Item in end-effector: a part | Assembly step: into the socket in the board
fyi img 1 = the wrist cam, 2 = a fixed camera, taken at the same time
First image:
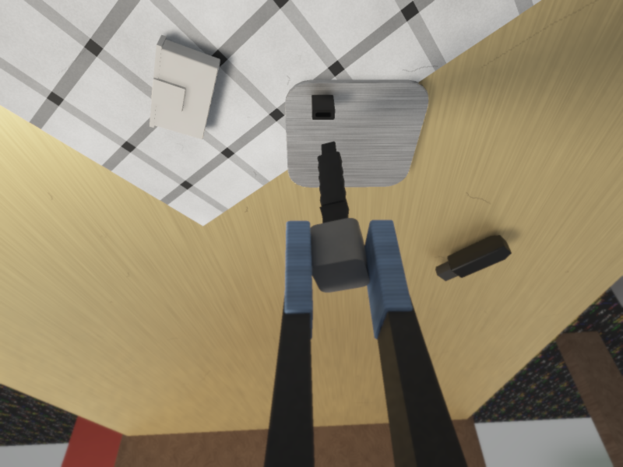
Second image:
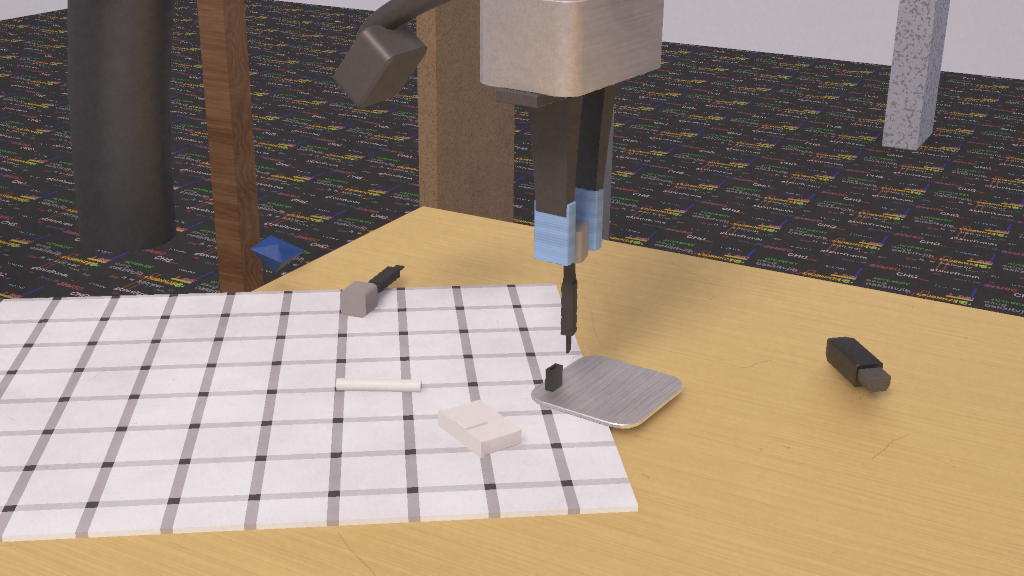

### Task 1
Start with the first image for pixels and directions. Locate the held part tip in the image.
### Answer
(328, 143)

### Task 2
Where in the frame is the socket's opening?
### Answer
(323, 114)

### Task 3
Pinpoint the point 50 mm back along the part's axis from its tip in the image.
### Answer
(336, 228)

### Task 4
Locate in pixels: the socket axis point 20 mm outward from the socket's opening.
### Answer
(325, 142)

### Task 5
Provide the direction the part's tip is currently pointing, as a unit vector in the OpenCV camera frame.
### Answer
[-0.03, -0.77, 0.64]

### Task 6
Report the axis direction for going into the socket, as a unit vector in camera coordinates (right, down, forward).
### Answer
[-0.03, -0.78, 0.63]

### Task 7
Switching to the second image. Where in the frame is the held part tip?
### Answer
(568, 351)

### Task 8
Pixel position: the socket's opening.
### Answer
(554, 367)

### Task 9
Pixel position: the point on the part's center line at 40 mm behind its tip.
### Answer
(569, 281)

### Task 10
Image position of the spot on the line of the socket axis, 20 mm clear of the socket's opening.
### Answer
(555, 333)

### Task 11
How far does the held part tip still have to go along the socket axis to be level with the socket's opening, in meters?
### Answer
0.011 m

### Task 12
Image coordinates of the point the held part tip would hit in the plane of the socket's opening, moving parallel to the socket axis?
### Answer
(568, 369)

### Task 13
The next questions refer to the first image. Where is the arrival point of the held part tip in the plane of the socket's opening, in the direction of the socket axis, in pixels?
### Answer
(326, 129)

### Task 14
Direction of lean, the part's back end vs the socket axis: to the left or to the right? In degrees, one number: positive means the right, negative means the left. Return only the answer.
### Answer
0

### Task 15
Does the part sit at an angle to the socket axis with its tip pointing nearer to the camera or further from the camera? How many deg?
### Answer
Further, 1°

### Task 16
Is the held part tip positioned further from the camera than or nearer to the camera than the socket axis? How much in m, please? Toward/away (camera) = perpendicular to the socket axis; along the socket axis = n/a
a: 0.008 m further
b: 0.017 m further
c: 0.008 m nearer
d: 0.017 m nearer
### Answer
a

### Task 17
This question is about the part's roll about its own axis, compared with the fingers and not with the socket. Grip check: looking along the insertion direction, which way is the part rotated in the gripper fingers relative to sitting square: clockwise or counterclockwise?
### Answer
Counterclockwise

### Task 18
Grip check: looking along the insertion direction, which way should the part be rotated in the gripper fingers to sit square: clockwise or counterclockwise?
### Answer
Clockwise

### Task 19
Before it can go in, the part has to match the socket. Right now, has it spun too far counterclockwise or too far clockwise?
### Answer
counterclockwise

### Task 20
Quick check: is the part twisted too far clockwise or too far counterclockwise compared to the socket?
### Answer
counterclockwise
